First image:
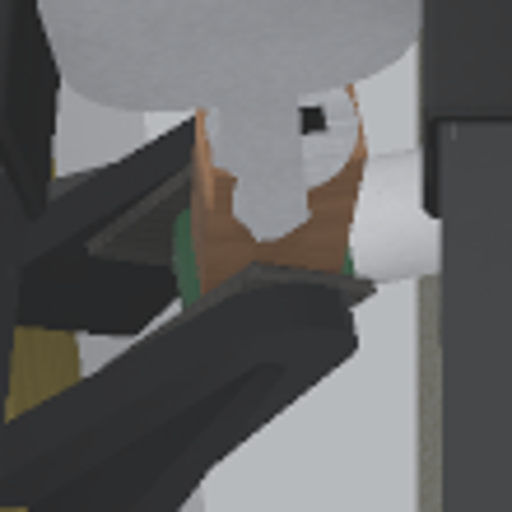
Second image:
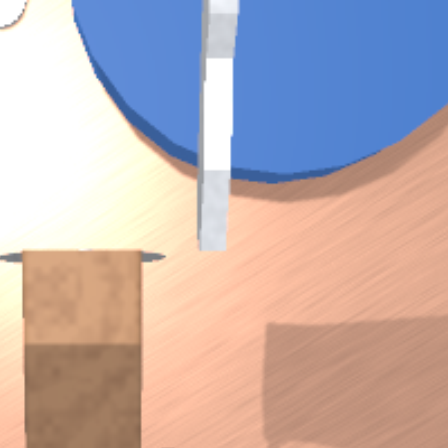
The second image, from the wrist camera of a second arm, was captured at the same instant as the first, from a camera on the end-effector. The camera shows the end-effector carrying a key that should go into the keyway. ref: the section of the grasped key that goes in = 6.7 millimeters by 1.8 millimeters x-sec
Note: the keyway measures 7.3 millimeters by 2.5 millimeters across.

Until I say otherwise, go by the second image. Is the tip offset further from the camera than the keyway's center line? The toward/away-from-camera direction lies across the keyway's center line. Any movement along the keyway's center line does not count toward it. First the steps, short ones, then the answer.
The second image: tip at [211, 250], keyway at [81, 258]
The first image: tip at [267, 229], keyway at [282, 123]
Let g be the gap along the axis, d the offset away from the second image's camera, and s the offset to the right in the second image
s ≈ 9.6 mm
In the second image it looks 0.5 mm out along the axis: 1.0 g - 0.09 d + 0.01 s = 0.5
In the first image it looks 0.0 mm across the axis (right is positive): 0.98 d + 0.22 s = 0.0
Solving: g = 0.2 mm, d = -2.2 mm
Answer: no
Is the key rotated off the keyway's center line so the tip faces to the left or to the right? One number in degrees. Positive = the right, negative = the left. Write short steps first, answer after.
Tip at [211, 250]
10 mm back along its center line: [216, 99]
If it were straight, that would be at [214, 102]
The difference has a component of 1.2 px to the right
At about 14.44 px/mm, that's 1.2 / 14.44 = 0.1 mm
Its rear end leans asin(0.1 / 10) = 1° that way, so its tip points to the left
Answer: -1
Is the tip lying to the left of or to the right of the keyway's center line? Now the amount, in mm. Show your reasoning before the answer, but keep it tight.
Tip at [211, 250], keyway at [81, 258]
Gap along the axis ≈ 0.3 mm
Pushed straight in, it lands at [211, 254]
Its miss has a component of 130.1 px to the right
Scale that way ≈ 13.61 px/mm
Offset = 130.1 / 13.61 = 9.6 mm
Answer: right, 9.6 mm
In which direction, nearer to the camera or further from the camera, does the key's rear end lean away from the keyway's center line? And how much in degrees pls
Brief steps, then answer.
Tip at [211, 250]
10 mm back along its center line: [216, 99]
If it were straight, that would be at [214, 102]
The difference has a component of 4.3 px nearer to the camera
At about 3.73 px/mm, that's 4.3 / 3.73 = 1.2 mm
Its rear end leans asin(1.2 / 10) = 7° that way, so its tip points further from the camera
Answer: nearer, 7°
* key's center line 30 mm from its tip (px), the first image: [241, 46]
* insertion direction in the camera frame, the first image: [-0.13, 0.50, 0.85]
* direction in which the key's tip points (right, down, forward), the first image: [-0.02, 0.49, 0.87]
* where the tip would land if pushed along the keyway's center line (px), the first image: [267, 230]
